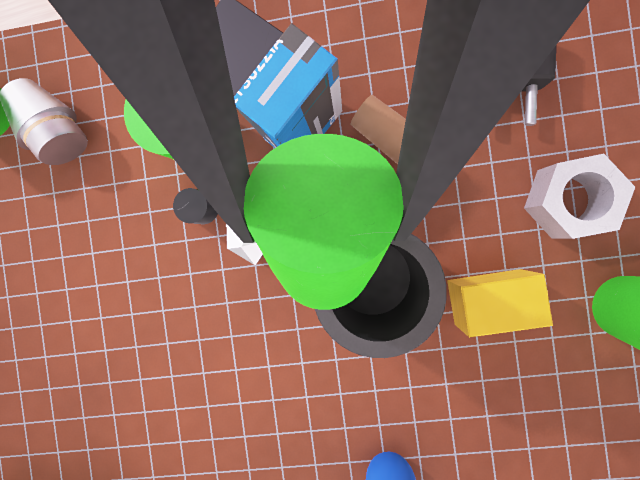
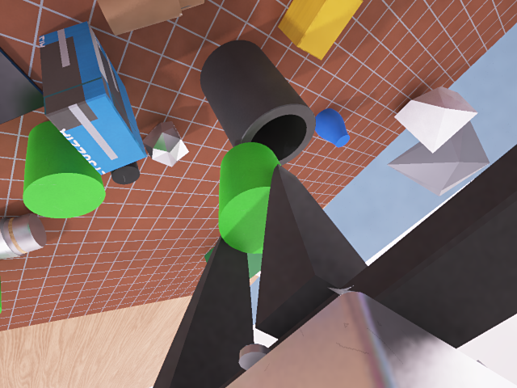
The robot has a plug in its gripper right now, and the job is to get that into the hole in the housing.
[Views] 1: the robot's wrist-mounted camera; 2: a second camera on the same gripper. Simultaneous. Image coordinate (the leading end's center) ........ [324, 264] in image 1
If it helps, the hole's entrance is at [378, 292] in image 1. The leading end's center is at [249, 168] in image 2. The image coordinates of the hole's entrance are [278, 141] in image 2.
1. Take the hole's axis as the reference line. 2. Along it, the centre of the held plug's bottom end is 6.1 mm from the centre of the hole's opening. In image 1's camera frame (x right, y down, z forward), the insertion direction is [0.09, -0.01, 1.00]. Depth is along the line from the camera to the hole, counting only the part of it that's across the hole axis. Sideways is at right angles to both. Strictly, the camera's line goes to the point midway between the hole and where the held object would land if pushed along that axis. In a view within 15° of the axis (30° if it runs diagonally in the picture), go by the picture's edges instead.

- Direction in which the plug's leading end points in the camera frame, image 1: [0.01, 0.40, 0.92]
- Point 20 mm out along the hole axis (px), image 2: [297, 169]

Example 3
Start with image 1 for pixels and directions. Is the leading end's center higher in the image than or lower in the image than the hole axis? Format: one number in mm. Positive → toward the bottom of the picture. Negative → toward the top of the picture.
-9.4
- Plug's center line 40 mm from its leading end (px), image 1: [323, 199]
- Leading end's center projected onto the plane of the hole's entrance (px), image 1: [325, 262]
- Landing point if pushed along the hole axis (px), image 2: [244, 160]

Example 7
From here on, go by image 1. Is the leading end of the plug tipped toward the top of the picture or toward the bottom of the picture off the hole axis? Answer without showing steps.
Down

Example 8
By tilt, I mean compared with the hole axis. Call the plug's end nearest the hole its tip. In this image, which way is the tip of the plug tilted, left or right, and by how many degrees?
Left, 4 degrees

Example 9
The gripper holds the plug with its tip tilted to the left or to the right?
The tip is tilted to the left.

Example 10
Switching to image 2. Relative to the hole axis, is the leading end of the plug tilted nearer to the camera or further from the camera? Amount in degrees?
Further, 24°

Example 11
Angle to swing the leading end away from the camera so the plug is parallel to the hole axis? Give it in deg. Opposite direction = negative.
-24

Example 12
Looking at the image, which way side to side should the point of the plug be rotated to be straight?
Left

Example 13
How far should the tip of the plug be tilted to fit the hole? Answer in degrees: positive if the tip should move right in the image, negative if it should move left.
-6°
